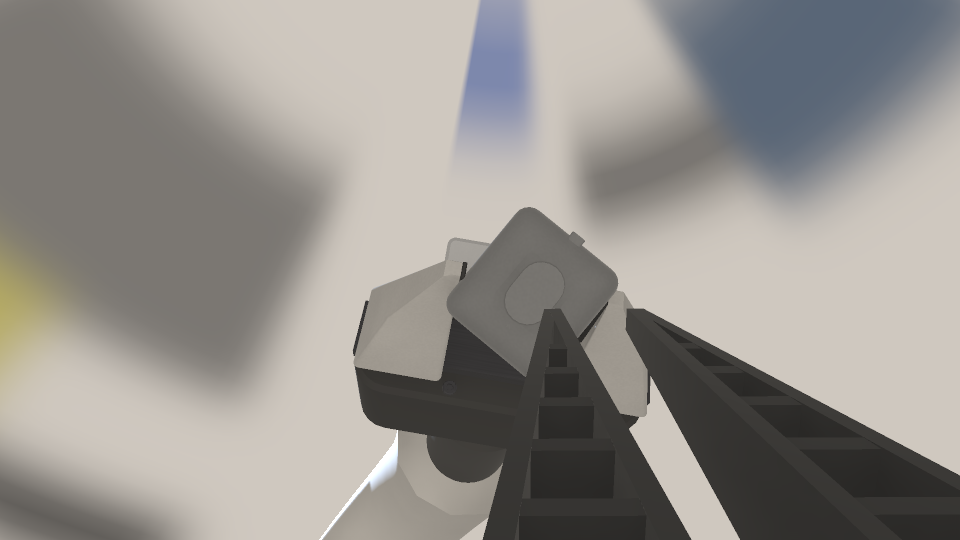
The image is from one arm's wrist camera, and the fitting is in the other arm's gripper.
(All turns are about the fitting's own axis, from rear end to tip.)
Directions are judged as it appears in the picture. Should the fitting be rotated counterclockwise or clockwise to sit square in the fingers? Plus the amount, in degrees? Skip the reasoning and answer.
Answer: Counterclockwise, 29°
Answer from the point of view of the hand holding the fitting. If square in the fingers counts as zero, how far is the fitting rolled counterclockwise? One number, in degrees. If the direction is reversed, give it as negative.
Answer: 29
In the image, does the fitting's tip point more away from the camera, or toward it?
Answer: Toward
